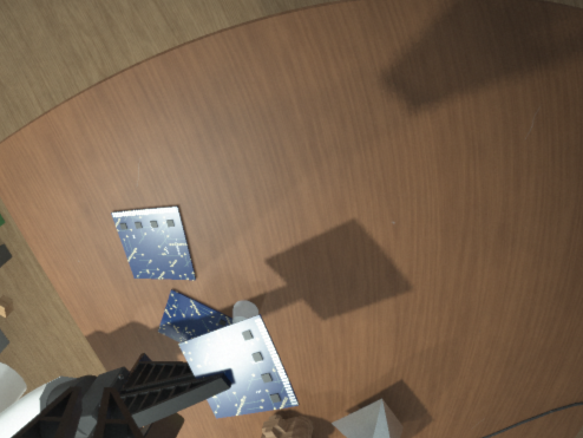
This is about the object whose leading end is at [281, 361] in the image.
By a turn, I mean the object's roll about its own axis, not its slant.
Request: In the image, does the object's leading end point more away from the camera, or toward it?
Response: Toward
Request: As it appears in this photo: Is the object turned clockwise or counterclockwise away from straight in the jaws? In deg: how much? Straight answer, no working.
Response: Clockwise, 19.4 deg
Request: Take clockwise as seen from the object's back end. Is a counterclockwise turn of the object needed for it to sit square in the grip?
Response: No
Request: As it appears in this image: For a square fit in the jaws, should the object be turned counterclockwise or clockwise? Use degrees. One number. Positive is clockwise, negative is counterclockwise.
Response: -19.4
